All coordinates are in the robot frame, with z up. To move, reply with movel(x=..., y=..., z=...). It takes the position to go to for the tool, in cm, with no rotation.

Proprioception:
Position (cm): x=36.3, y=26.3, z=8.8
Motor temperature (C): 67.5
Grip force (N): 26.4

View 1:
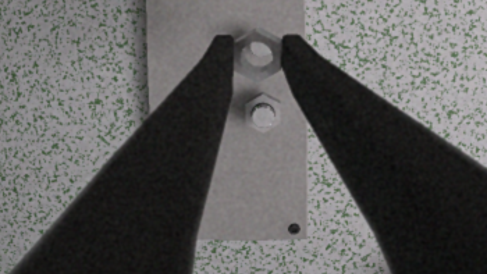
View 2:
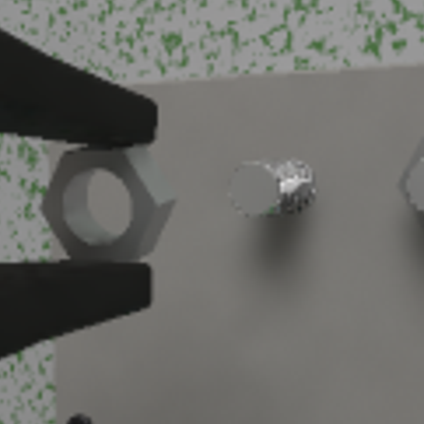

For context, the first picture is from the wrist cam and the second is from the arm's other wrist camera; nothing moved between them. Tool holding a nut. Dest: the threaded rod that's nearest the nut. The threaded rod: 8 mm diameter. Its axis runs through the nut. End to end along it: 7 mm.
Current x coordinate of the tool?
36.3 cm
